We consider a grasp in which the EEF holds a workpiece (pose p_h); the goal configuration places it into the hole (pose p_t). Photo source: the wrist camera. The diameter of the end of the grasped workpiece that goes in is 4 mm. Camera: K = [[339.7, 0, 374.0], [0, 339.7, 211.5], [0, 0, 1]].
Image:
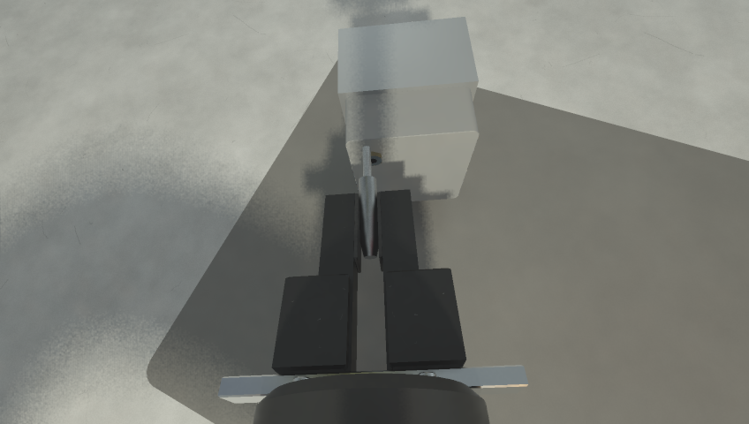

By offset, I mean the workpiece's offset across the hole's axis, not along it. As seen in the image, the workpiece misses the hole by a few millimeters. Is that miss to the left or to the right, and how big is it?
To the left, 3 mm
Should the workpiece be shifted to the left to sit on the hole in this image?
No
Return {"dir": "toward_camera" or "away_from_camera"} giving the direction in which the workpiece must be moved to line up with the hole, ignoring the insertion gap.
{"dir": "away_from_camera"}
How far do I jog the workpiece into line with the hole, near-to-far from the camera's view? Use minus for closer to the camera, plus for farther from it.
+13 mm
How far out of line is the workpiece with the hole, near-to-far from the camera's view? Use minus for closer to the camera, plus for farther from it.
-13 mm
